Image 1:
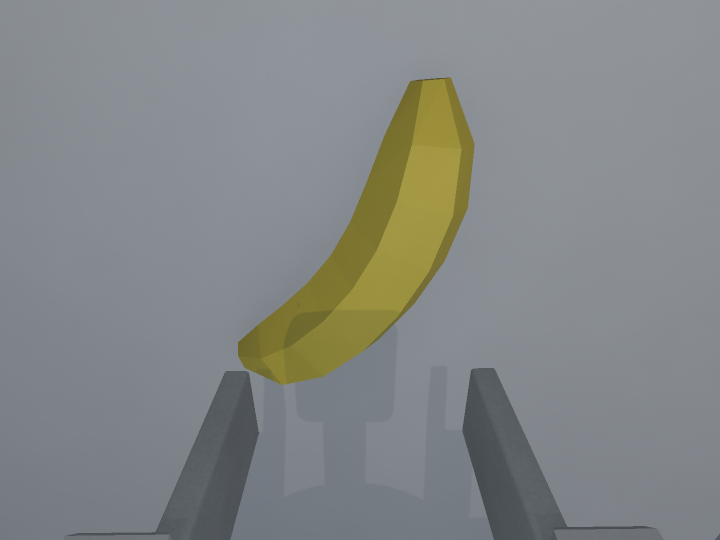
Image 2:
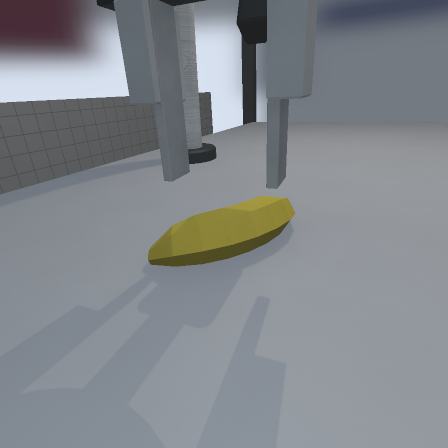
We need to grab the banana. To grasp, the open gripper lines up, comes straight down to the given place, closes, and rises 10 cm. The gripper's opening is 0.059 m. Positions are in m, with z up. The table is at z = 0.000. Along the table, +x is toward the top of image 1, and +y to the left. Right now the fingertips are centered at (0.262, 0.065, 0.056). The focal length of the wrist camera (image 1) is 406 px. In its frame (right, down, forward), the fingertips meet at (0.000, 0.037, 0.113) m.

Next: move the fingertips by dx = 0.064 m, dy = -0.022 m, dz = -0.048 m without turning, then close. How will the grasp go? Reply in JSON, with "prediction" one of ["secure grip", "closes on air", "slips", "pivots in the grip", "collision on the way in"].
{"prediction": "secure grip"}

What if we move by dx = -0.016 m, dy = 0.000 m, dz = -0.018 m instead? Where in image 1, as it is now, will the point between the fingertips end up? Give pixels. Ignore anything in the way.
(360, 397)

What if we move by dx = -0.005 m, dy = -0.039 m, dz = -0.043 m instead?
(461, 326)
